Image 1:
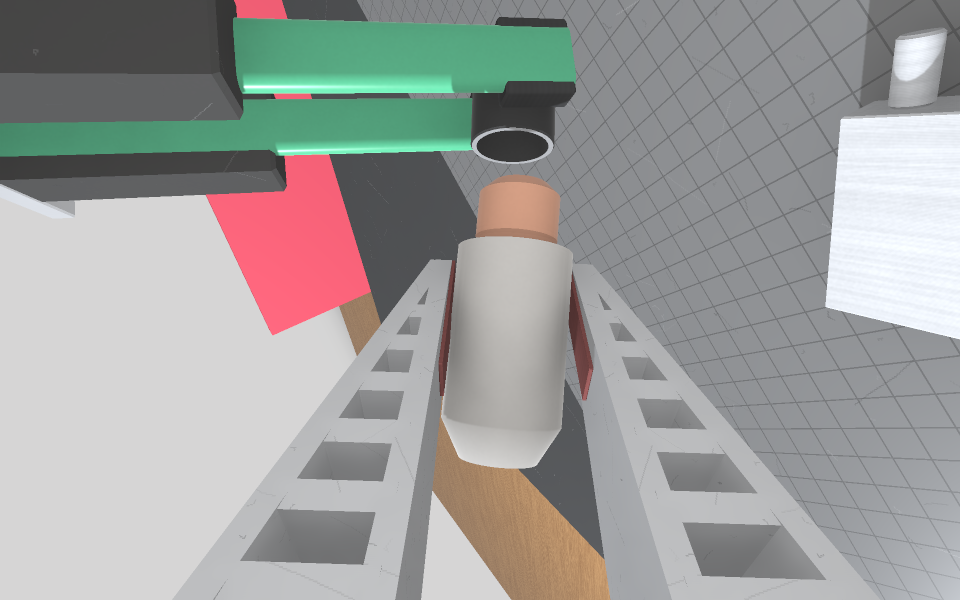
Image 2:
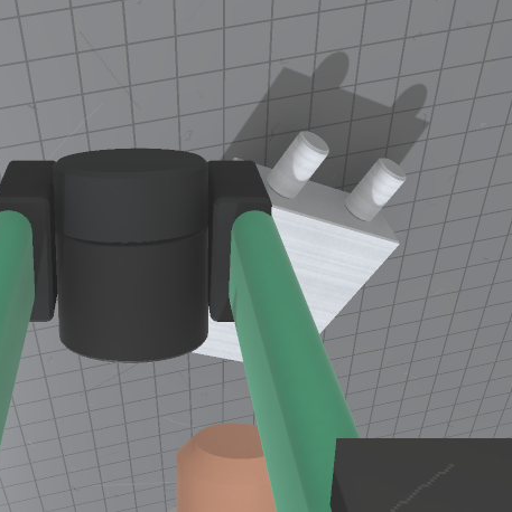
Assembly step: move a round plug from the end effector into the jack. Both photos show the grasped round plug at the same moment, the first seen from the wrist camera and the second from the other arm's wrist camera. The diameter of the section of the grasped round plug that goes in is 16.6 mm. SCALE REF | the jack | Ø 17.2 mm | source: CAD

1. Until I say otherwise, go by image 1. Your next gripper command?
Tilt the round plug's tail end 4° to the right, pivoting on its leading end. Move the round plug 2.0 mm to the left and 13.8 mm away from the viewer. Then slide it straight in.
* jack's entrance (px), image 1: x=512, y=147
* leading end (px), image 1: x=520, y=185
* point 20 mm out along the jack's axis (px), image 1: x=510, y=228
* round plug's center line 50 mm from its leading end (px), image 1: x=499, y=435
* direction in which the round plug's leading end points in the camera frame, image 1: [0.09, -0.99, 0.15]
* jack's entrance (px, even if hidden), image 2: x=133, y=334
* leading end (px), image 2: x=237, y=440
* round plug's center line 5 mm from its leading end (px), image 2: x=236, y=474
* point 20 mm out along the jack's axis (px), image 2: x=136, y=470
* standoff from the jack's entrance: 14.8 mm
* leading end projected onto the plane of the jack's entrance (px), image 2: x=237, y=337
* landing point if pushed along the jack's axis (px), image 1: x=522, y=118

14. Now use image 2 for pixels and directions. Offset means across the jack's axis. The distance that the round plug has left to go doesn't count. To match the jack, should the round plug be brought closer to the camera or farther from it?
Farther

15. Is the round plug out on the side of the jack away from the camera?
No

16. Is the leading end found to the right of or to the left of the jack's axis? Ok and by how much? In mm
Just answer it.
right, 13.9 mm

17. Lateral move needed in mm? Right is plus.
-13.9 mm
